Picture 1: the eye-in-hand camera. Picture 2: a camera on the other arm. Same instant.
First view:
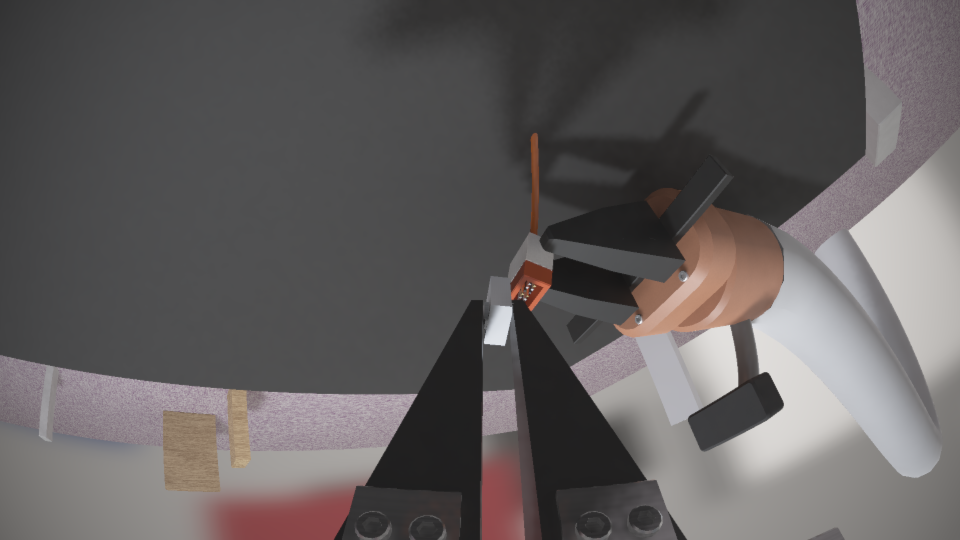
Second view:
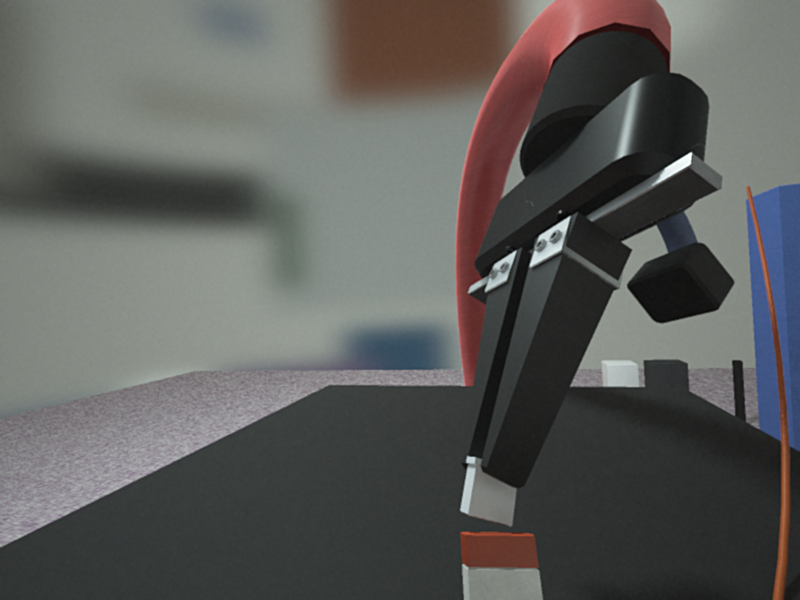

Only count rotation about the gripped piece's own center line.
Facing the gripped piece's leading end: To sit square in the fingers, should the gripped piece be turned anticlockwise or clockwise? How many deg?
clockwise, 8 degrees
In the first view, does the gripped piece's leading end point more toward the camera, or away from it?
away
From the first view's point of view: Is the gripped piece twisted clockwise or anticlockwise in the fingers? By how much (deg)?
clockwise, 8 degrees
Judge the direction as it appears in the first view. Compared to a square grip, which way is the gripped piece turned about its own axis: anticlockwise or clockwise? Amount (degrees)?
clockwise, 8 degrees
